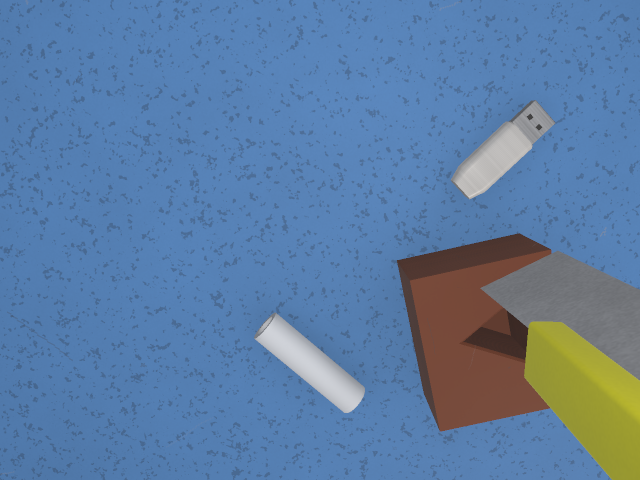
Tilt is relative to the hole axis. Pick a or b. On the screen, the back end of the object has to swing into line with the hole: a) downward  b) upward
b
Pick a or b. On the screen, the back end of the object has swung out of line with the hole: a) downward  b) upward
a
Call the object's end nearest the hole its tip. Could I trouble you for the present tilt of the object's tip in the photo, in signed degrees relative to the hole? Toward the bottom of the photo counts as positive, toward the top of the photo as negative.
-2°
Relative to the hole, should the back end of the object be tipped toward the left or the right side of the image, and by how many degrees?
Toward the left side, 4 degrees
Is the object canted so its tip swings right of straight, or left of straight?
Left
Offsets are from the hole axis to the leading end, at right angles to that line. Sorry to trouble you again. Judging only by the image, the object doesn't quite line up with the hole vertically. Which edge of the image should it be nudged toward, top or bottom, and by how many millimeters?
Bottom, 21.9 mm
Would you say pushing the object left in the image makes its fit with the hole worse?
Yes
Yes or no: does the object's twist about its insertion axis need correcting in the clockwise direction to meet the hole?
No
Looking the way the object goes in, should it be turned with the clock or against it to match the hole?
Against it
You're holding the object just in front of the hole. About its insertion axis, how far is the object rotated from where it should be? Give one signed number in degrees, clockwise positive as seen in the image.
+17°
